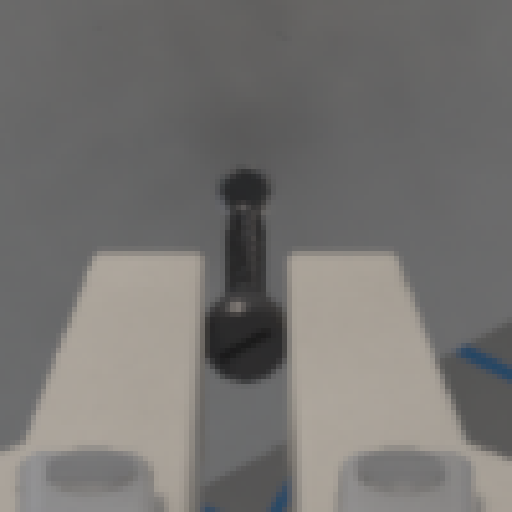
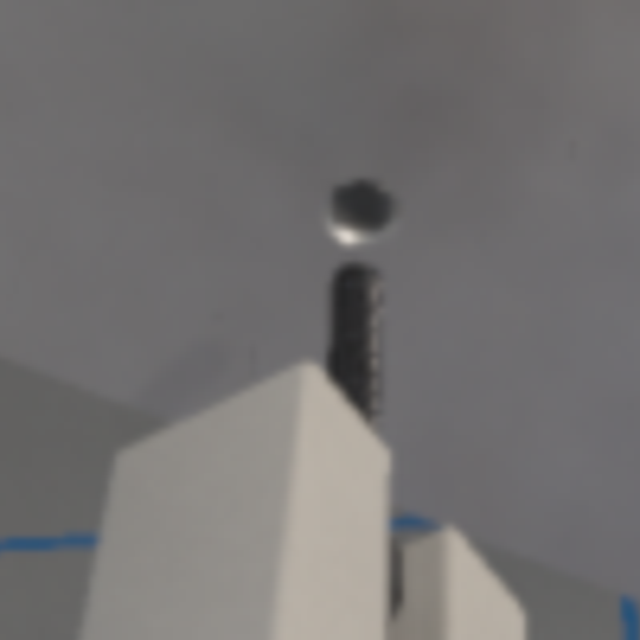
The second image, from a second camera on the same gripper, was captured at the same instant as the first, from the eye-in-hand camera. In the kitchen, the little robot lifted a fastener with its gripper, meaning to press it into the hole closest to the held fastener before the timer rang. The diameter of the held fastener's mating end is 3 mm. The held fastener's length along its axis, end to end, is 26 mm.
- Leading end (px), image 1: (245, 221)
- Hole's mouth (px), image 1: (245, 194)
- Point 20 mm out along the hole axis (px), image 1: (245, 280)
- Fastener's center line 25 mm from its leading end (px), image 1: (245, 339)
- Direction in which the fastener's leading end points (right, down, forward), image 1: [0.00, -0.31, 0.95]
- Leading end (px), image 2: (356, 279)
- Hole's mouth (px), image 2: (361, 212)
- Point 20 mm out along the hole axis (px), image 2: (354, 438)
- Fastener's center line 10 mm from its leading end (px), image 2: (353, 393)
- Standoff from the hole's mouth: 6 mm
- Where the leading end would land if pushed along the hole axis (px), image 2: (359, 214)
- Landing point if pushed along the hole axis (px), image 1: (245, 196)

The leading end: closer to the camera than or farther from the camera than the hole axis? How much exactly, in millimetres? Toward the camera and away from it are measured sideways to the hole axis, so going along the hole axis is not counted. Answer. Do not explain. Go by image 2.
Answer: 0 mm

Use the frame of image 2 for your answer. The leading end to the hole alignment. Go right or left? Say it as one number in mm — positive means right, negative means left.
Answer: 0

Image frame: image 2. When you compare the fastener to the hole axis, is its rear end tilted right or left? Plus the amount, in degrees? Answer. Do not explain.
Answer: 0.0°

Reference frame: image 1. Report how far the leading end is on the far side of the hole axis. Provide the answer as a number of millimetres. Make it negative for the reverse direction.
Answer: 0
